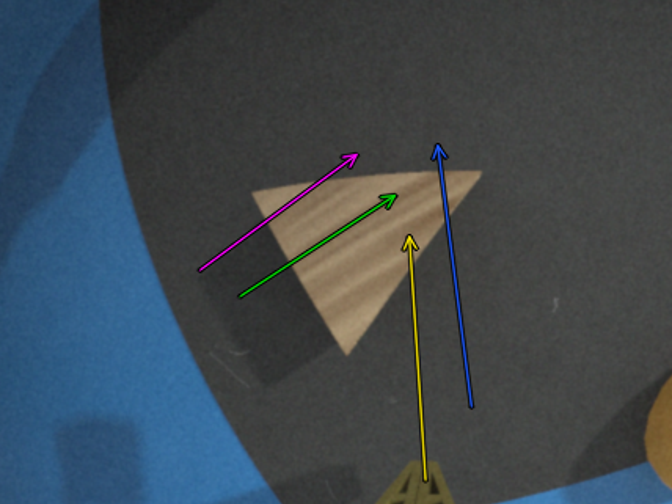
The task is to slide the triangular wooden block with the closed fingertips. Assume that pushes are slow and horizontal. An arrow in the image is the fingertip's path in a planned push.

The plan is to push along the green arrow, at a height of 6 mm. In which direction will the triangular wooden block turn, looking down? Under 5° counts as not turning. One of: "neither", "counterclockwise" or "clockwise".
clockwise
